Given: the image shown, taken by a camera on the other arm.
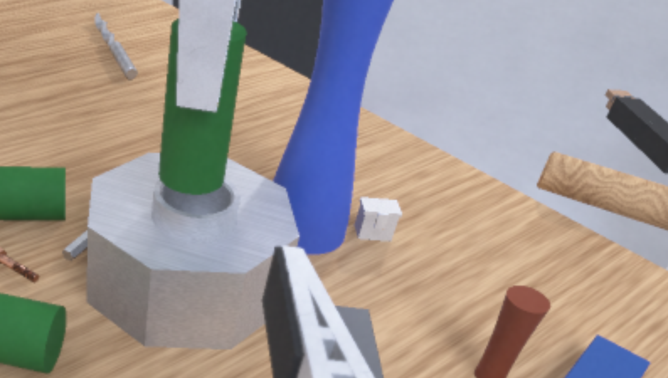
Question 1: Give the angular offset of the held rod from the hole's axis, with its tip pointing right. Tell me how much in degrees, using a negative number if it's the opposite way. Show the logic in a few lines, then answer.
Tip at (191, 176)
20 mm back along its center line: (197, 128)
If it were straight, that would be at (197, 128)
The difference has a component of 0.0 px right
At about 2.83 px/mm, that's 0.0 / 2.83 = 0.0 mm
Its top leans asin(0.0 / 20) = 0° that way
Answer: 0
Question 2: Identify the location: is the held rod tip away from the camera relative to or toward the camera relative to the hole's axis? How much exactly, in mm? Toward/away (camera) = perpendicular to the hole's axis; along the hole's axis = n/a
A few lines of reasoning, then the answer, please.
Tip at (191, 176), hole at (197, 192)
Gap along the axis ≈ 6.7 mm
Pushed straight in, it lands at (189, 191)
Its miss has a component of 0.6 px away from the camera
Scale that way ≈ 1.46 px/mm
Offset = 0.6 / 1.46 = 0.4 mm
Answer: Away, 0.4 mm
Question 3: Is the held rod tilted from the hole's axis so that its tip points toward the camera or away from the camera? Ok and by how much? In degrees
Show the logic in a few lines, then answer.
If it were straight, the held rod would be seen about 58° from end-on
It's seen about 58° from end-on
Its top leans 58 - 58 = 0°
Answer: 0°
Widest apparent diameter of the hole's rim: 70 px
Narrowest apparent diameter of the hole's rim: 38 px
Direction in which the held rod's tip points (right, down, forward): [-0.07, 0.80, 0.60]
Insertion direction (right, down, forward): [-0.07, 0.80, 0.60]
